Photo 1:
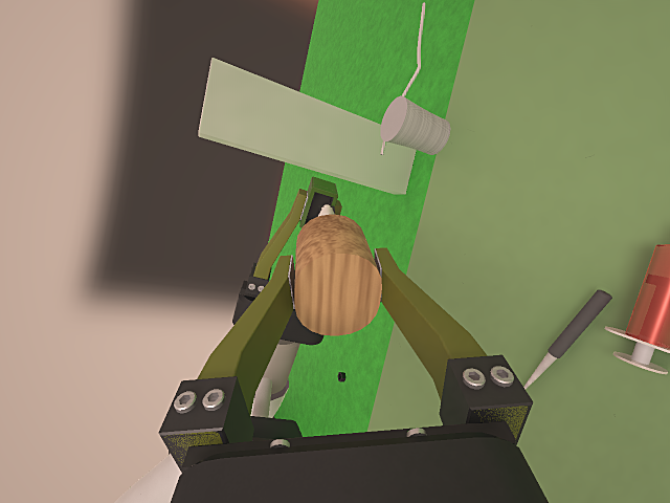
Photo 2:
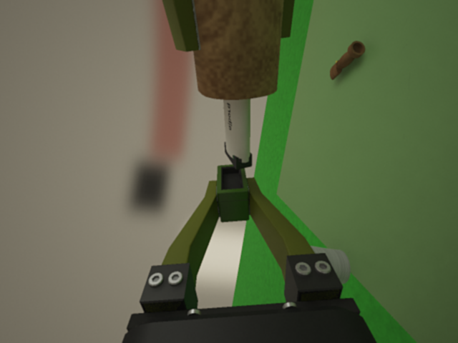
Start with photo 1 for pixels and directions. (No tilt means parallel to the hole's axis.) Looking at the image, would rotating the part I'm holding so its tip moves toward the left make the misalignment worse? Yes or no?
Yes

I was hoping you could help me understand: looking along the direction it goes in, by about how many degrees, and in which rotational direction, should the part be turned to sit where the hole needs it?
16° clockwise

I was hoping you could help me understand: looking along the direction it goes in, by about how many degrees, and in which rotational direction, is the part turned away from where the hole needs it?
16° counterclockwise

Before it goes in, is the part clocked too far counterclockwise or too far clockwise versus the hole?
counterclockwise

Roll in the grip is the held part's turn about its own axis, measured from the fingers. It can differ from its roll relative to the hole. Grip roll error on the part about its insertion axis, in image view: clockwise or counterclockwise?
clockwise

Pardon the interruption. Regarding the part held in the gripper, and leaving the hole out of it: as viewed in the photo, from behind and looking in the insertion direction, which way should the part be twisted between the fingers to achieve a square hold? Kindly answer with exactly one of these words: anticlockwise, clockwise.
anticlockwise

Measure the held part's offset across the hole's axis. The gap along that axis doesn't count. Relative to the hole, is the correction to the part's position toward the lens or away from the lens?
Toward the lens

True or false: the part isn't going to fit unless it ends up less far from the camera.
True

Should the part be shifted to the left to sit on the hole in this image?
Yes
